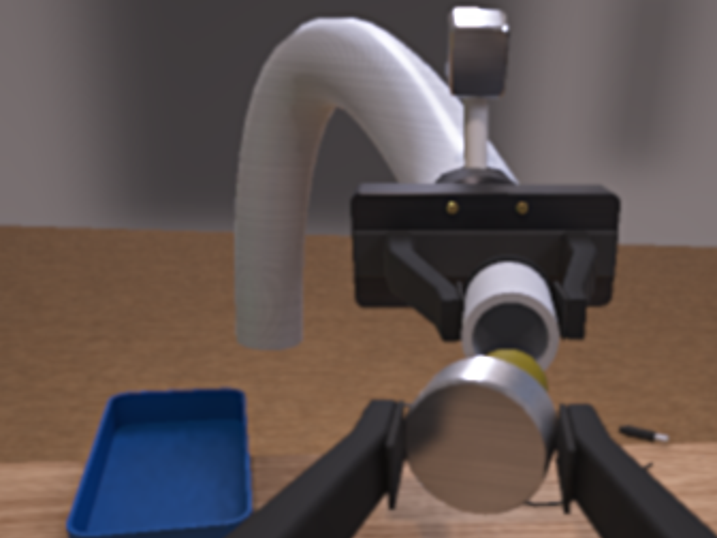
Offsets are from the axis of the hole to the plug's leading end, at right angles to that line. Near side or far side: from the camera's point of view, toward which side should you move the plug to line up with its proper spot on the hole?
Far side

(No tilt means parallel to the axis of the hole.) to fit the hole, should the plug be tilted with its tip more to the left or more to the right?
left

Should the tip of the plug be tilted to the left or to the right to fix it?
The tip should be tilted to the left.

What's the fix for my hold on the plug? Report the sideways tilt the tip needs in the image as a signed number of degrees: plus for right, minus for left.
-14°
